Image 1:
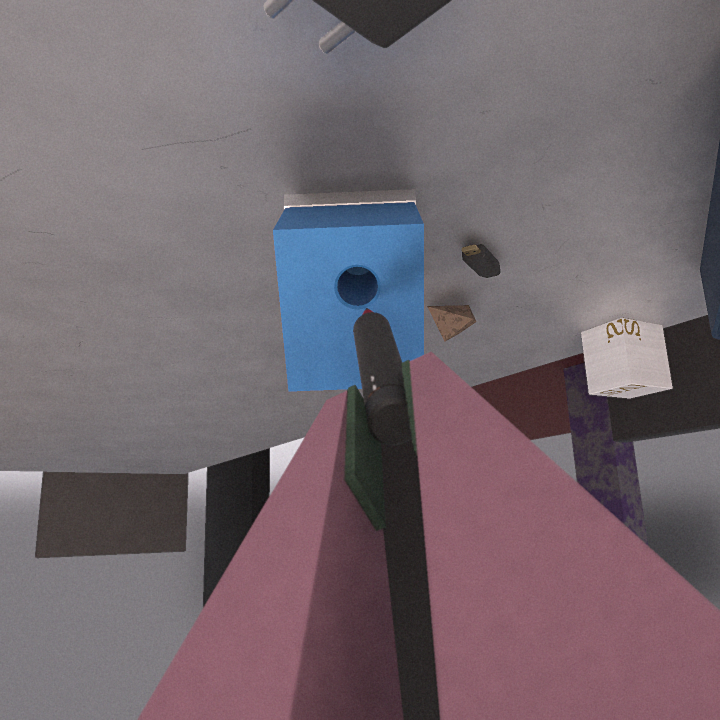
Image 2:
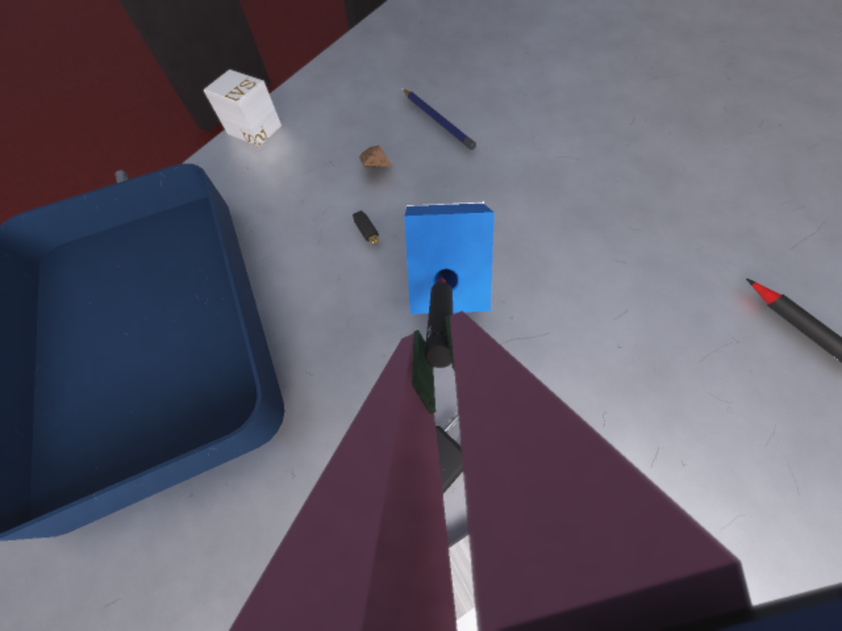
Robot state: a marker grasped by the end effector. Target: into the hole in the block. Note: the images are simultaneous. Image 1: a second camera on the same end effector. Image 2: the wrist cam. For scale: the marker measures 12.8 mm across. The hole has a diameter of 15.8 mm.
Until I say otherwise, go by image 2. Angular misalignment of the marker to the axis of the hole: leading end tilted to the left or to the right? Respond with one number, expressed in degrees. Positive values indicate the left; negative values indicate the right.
-4

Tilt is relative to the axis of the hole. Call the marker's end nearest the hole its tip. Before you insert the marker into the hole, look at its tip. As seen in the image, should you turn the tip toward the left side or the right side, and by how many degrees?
The left side, 4 degrees
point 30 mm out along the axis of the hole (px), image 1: (357, 313)
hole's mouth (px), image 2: (446, 280)
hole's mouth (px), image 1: (357, 287)
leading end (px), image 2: (441, 277)
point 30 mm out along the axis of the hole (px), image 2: (449, 296)

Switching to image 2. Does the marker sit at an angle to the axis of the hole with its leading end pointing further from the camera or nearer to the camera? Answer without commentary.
nearer

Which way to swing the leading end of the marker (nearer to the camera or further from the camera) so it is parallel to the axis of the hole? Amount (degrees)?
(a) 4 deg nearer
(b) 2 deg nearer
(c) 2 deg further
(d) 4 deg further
c
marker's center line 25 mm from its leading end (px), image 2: (441, 292)
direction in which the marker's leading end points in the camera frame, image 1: [-0.06, -0.36, 0.93]

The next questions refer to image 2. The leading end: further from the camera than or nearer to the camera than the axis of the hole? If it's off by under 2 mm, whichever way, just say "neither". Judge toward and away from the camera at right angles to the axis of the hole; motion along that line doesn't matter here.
nearer

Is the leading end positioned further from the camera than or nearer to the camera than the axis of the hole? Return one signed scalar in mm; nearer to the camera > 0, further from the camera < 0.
6.1
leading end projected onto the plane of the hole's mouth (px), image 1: (366, 300)
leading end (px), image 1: (366, 309)
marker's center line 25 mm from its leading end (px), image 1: (372, 331)
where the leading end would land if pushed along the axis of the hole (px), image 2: (441, 272)
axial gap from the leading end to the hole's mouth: 10.2 mm

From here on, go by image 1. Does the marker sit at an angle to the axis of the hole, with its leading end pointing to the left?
yes
